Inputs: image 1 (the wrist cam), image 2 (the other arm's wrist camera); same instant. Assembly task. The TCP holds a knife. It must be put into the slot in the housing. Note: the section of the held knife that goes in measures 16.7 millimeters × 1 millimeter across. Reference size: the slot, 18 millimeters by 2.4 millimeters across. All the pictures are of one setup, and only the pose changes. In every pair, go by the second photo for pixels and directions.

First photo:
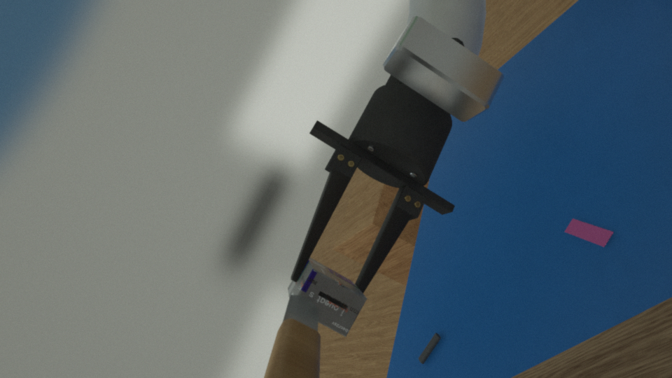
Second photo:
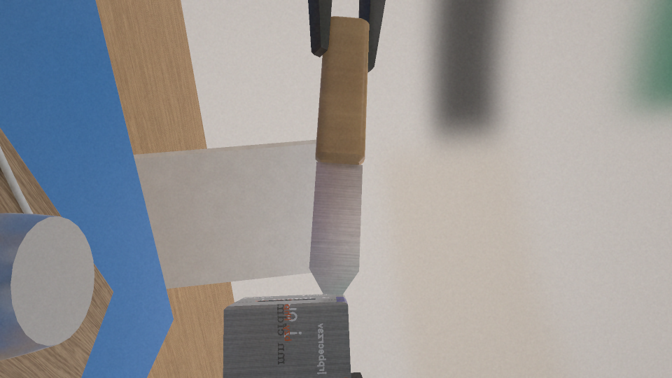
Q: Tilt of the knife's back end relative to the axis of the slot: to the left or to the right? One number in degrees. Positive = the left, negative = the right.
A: -5.5

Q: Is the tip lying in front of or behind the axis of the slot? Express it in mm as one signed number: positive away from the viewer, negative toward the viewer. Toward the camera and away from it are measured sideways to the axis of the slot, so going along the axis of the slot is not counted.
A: 5

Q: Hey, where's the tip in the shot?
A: (332, 294)

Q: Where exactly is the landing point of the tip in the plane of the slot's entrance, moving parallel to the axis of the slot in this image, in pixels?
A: (332, 296)

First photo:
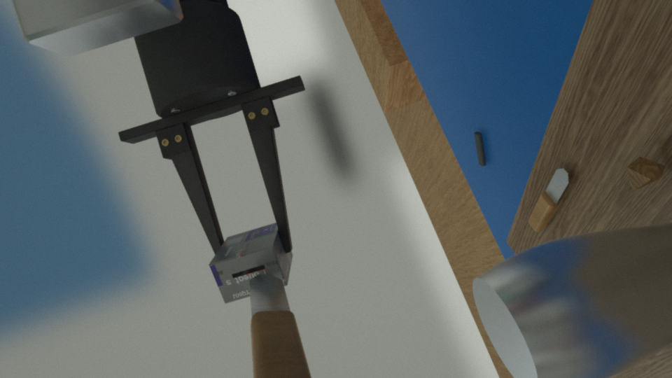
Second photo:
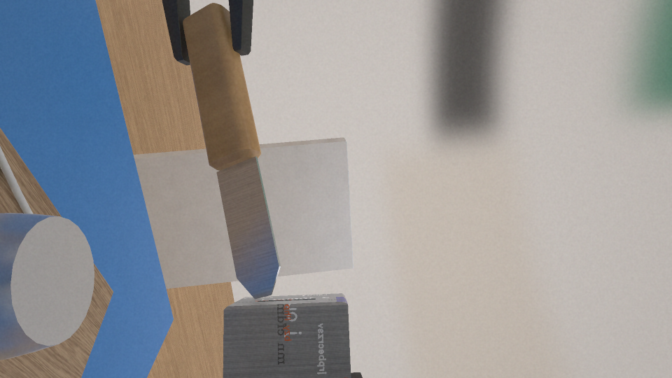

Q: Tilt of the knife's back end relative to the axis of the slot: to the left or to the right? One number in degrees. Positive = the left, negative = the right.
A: 11.3

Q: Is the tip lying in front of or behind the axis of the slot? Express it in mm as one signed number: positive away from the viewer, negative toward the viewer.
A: 5

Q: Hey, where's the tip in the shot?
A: (263, 297)

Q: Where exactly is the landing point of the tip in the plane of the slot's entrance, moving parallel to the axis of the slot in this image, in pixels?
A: (263, 299)

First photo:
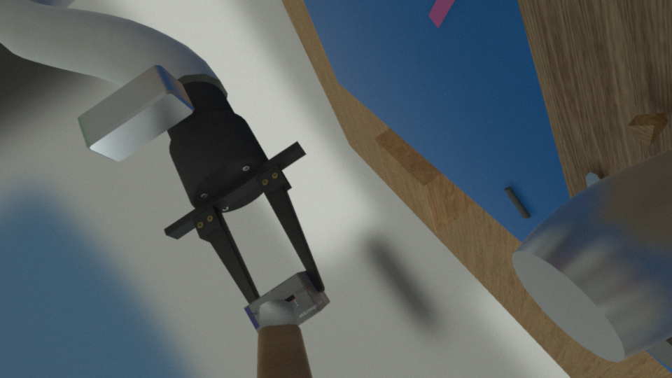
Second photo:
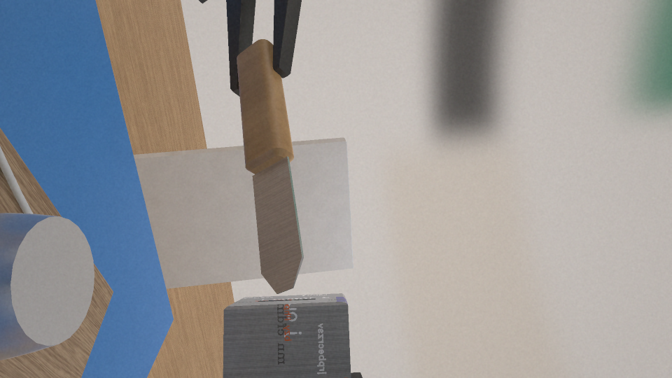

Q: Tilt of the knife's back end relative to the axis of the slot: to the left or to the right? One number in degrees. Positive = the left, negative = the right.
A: 5.8

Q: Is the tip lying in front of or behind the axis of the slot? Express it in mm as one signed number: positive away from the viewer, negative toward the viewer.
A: -3

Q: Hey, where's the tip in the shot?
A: (285, 291)

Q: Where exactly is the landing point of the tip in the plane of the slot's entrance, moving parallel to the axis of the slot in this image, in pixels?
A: (285, 301)

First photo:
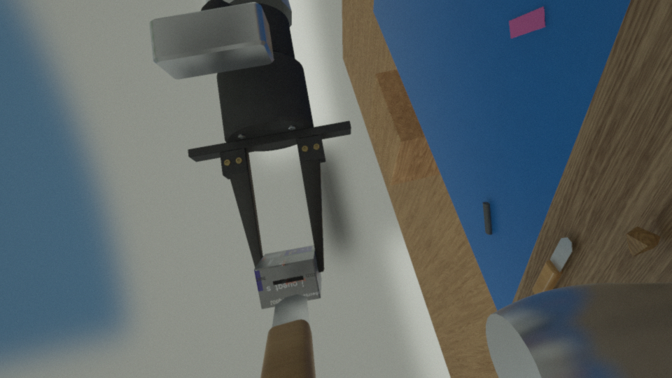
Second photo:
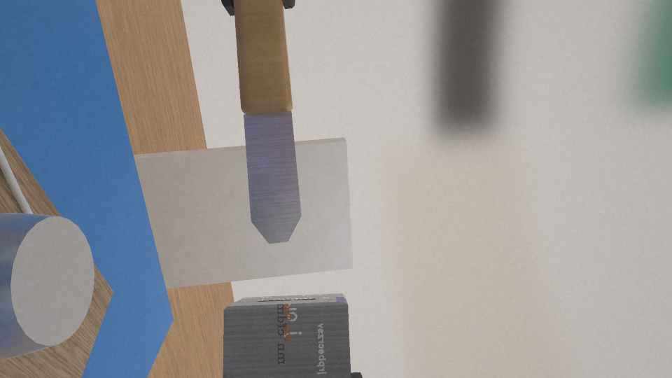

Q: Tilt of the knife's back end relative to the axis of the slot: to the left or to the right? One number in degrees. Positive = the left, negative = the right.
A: 4.0

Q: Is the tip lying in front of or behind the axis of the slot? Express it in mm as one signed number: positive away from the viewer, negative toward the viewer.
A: 4

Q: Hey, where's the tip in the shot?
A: (278, 242)

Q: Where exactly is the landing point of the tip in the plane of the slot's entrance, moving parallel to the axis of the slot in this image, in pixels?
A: (279, 299)

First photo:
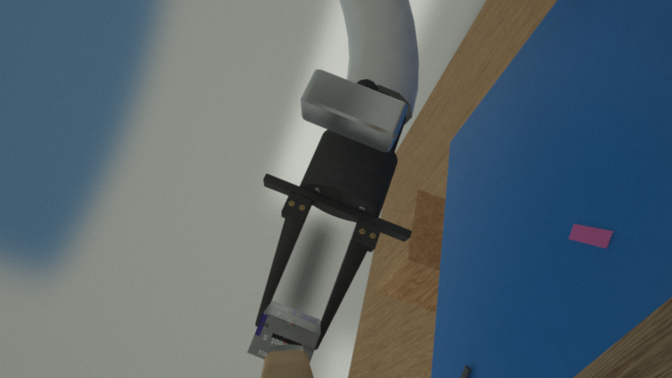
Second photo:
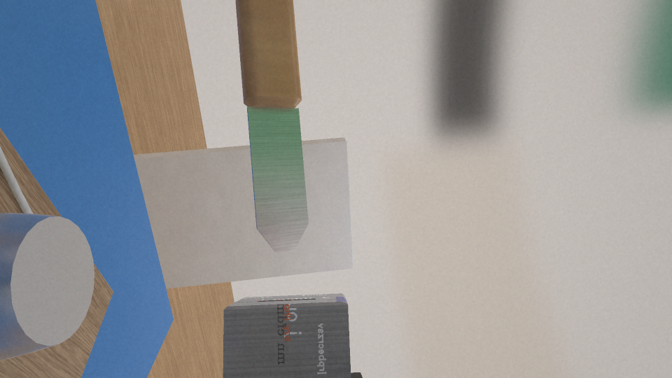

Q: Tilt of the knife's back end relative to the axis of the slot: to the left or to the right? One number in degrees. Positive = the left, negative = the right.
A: 3.8

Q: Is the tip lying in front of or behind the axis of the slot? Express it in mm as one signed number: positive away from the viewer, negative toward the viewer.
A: -2

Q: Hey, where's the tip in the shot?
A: (285, 251)

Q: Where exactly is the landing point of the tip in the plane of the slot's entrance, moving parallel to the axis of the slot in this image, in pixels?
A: (286, 300)

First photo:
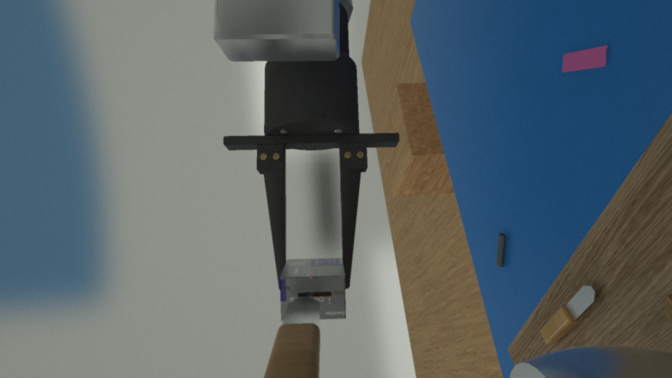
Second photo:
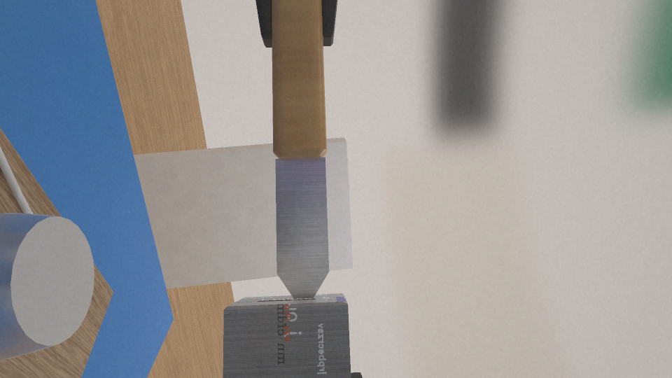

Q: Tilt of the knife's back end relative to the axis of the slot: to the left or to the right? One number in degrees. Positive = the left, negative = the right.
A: 0.0

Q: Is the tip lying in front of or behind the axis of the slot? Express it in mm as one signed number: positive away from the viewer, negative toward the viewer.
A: 1

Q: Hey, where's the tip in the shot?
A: (303, 298)

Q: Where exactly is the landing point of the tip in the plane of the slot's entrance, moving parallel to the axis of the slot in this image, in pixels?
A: (303, 298)
